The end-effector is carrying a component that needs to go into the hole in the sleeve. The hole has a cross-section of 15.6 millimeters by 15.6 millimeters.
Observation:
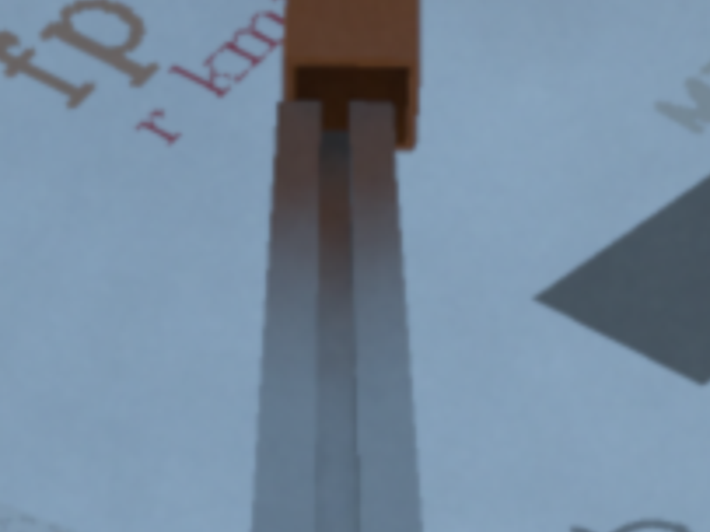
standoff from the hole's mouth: 8.4 mm
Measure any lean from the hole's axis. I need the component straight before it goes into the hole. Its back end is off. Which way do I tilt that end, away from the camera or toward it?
Away from the camera.
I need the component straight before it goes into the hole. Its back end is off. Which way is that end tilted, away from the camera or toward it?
Toward the camera.
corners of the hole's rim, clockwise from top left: (292, 64), (410, 66), (406, 145), (292, 142)
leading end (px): (333, 153)
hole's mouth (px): (350, 105)
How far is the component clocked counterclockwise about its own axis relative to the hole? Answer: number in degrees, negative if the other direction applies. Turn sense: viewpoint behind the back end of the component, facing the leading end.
-0.1
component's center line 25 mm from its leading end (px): (334, 246)
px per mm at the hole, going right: 7.4
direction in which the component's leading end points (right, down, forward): [-0.01, -0.42, 0.91]
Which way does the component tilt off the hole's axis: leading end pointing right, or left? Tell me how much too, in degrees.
0.9° left
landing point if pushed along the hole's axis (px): (335, 107)
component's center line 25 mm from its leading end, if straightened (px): (329, 307)
